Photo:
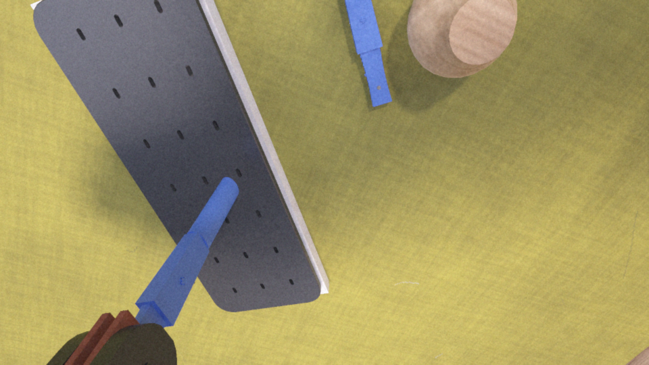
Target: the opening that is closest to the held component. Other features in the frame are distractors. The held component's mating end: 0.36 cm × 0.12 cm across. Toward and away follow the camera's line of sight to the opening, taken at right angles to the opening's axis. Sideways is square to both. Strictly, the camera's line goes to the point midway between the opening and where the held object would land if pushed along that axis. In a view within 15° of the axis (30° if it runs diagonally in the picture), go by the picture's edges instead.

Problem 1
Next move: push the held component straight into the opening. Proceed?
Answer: Yes. It's lined up and straight, so slide it straight in.
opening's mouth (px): x=238, y=172
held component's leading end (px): x=234, y=179
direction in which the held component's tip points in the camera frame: [0.09, -0.53, 0.84]
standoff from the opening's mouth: 5.1 mm
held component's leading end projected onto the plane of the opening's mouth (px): x=238, y=172
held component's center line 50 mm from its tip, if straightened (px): x=179, y=271
